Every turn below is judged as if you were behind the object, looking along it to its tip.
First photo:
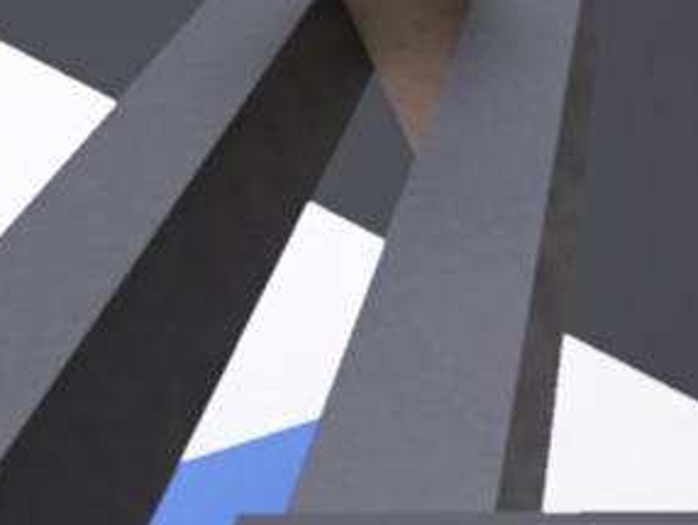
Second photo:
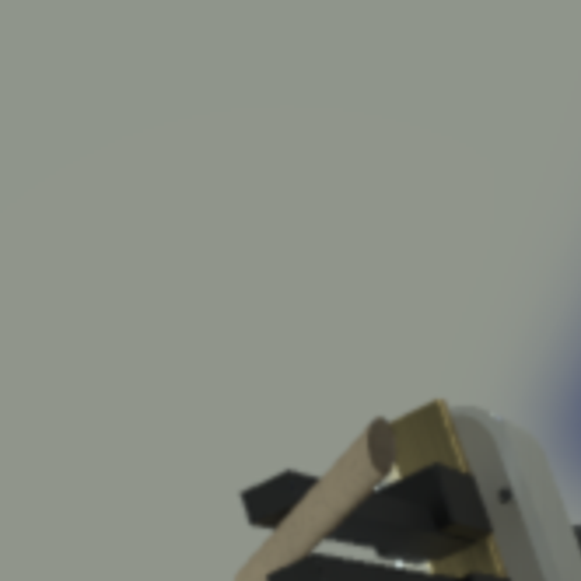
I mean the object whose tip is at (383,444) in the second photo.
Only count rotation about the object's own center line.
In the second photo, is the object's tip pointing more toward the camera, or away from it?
Toward

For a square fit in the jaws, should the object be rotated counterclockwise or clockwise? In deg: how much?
Clockwise, 17°

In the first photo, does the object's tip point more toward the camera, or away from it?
Away
